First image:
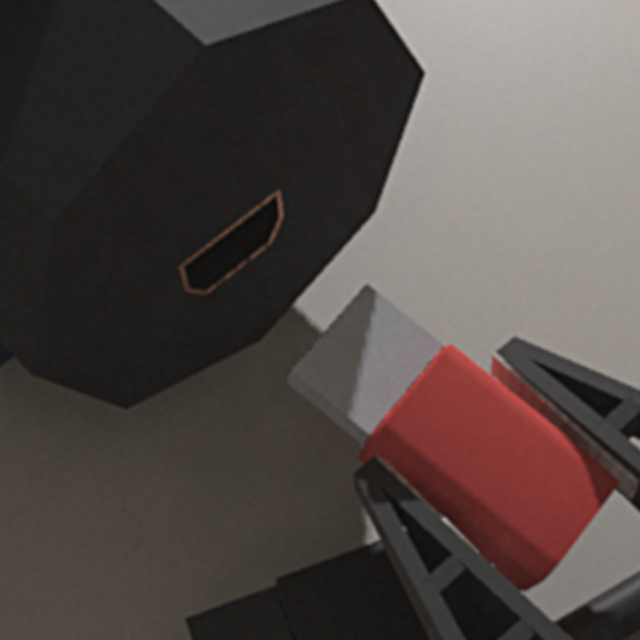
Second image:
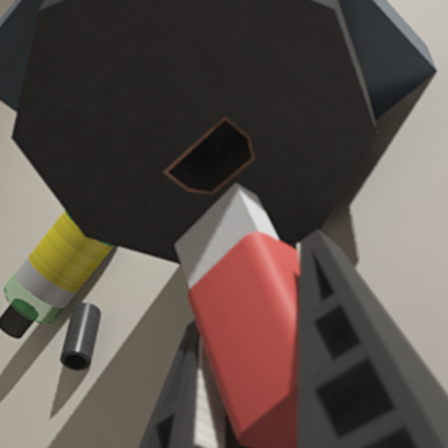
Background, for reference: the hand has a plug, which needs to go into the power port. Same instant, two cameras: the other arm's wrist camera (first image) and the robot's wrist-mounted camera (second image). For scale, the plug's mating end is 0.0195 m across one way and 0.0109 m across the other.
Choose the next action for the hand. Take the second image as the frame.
Tilt the plug's back end 17° left and 2° to the near side, pivoting on its tip. Move the plug 2.5 mm left and 1.3 mm to the near side. Then guide it straight in.

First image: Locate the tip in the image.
(324, 336)

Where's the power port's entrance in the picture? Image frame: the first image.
(234, 248)

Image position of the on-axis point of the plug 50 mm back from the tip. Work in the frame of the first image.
(567, 533)

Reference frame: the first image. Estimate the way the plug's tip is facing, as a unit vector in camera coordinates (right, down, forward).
[-0.77, -0.63, 0.11]

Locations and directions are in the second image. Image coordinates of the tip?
(222, 223)

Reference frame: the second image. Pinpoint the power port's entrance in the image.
(213, 161)

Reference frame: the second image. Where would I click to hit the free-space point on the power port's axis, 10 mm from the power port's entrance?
(212, 186)

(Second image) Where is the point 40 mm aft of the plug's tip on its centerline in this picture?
(284, 367)

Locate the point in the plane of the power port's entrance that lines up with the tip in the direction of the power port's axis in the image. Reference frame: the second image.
(223, 166)

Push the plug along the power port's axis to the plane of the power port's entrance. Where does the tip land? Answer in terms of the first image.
(238, 255)

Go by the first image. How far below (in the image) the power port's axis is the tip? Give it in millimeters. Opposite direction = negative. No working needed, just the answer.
0.3

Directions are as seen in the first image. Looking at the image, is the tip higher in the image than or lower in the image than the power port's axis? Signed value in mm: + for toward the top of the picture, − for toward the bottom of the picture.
-0.3
